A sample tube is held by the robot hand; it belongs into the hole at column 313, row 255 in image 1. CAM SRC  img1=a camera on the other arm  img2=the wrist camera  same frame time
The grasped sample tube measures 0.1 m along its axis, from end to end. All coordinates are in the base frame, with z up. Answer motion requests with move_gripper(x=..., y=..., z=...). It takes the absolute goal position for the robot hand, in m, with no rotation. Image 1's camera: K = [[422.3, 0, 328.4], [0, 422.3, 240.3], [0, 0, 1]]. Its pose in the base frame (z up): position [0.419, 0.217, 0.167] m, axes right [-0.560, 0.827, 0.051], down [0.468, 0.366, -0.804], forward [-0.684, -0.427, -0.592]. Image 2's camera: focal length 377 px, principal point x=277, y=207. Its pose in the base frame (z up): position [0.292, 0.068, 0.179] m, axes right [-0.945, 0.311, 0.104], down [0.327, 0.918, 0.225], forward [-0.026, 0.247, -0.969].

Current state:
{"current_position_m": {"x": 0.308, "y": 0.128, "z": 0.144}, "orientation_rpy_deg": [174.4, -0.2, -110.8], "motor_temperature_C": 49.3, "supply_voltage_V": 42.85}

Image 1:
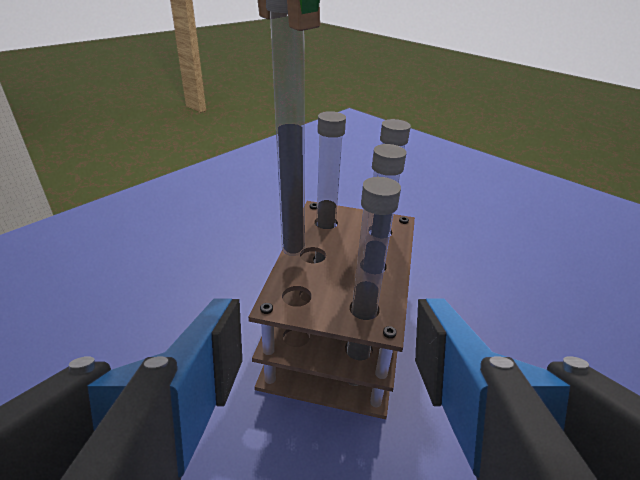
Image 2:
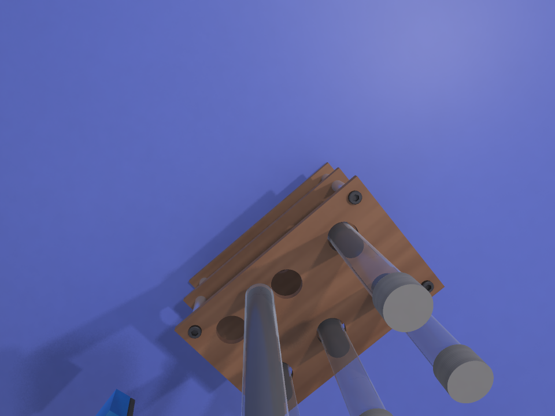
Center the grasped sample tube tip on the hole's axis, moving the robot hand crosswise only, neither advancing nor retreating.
move_gripper(x=0.298, y=0.131, z=0.144)
